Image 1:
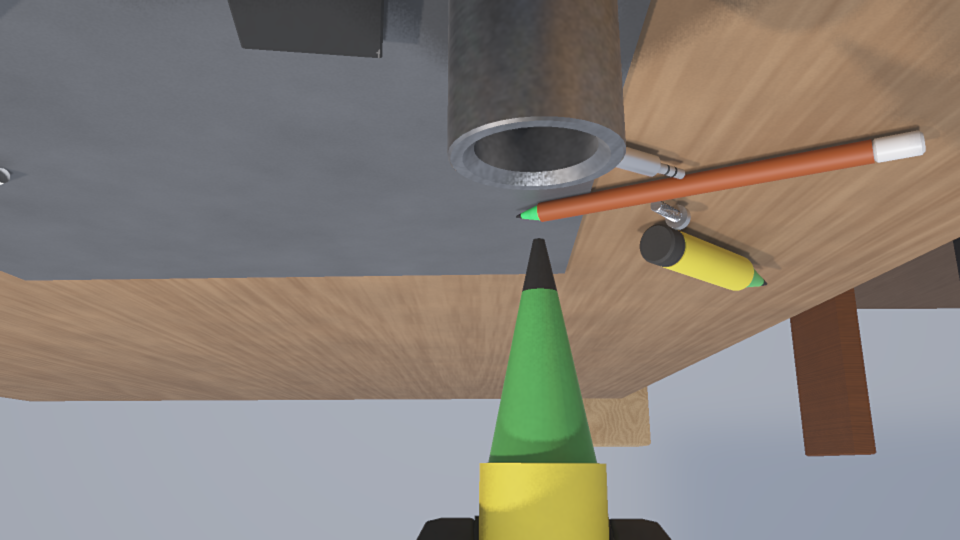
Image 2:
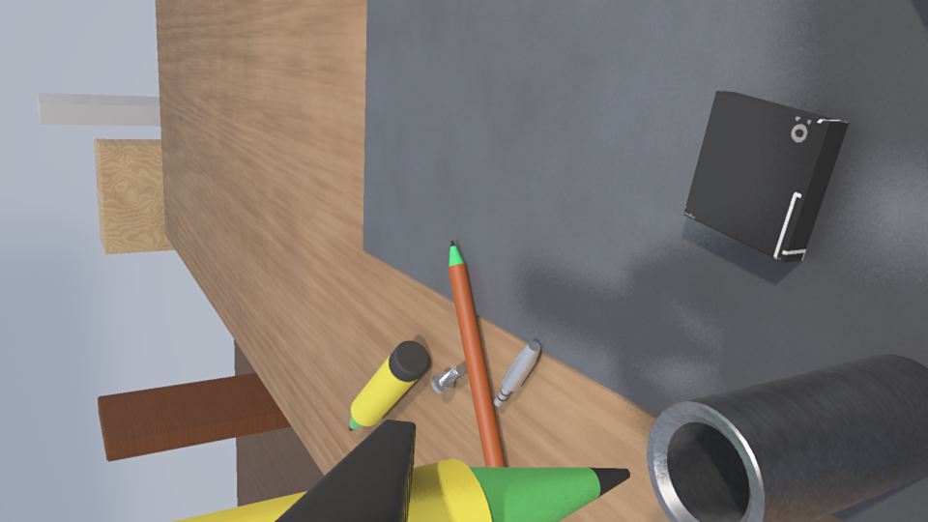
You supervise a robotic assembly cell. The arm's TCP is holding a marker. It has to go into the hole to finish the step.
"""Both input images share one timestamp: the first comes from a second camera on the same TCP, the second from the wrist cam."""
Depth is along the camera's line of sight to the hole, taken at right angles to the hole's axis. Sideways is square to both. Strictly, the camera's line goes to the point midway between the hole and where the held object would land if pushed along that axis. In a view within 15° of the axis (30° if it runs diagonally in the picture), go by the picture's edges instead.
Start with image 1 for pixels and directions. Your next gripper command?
Shift the marker 6.7 mm toward the camera. Then push it straight in.
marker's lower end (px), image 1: (538,239)
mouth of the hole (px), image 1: (536,159)
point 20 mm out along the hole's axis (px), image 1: (539,295)
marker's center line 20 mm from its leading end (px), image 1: (541,375)
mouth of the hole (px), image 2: (698,476)
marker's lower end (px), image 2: (626,473)
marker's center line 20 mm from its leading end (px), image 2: (529,500)
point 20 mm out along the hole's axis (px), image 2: (607,505)
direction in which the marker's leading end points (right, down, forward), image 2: [0.87, -0.06, 0.49]
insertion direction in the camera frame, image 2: [0.87, -0.08, 0.49]
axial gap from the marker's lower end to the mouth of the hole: 10.0 mm
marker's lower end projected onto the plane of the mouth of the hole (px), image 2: (669,461)
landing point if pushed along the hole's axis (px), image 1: (537,176)
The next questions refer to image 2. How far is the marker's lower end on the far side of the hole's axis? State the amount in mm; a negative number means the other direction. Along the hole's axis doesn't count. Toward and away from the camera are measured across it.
+5.5
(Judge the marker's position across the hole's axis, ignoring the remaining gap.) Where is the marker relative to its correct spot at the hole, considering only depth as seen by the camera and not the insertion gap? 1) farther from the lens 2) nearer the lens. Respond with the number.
1
